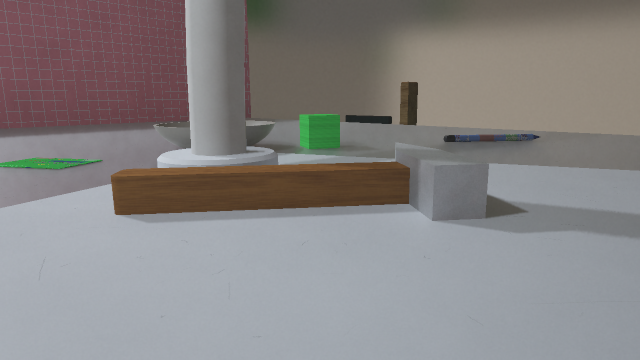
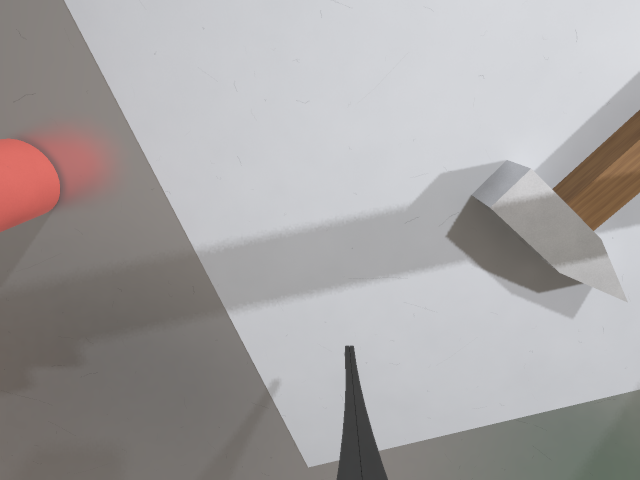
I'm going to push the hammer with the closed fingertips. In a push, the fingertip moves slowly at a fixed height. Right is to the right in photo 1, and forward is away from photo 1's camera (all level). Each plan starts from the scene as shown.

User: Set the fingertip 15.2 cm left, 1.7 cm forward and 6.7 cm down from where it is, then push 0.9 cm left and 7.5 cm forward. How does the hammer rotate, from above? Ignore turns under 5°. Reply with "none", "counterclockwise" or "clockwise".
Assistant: clockwise

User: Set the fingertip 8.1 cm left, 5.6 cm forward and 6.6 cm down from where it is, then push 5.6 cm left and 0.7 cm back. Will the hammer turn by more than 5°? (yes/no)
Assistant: no

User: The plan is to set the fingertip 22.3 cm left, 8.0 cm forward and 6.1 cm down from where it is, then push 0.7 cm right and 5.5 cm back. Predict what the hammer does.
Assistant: It slides, and turns counterclockwise by about 20° (seen from above).

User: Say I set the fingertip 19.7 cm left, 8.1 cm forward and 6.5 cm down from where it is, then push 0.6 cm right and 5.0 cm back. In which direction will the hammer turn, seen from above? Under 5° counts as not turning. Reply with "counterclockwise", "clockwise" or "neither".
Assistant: counterclockwise

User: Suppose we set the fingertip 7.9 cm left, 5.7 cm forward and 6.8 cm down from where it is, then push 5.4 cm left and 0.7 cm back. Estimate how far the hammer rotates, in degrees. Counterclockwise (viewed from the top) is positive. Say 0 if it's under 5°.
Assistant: 0

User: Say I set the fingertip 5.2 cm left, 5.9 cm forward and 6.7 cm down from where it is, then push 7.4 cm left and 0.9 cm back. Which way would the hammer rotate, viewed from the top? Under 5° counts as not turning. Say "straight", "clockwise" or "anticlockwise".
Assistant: straight
